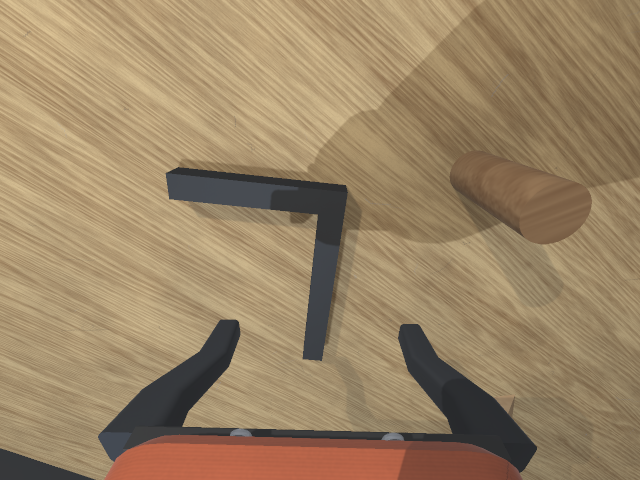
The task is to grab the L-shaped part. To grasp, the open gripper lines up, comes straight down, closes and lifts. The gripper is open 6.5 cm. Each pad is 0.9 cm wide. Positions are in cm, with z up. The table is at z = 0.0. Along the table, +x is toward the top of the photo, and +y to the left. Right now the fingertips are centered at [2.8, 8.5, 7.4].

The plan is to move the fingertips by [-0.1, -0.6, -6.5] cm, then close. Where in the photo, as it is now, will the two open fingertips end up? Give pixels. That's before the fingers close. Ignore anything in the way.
[278, 254] and [383, 256]

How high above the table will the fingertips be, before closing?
1.0 cm

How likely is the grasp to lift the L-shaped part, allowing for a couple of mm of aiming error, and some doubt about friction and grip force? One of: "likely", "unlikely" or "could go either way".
likely
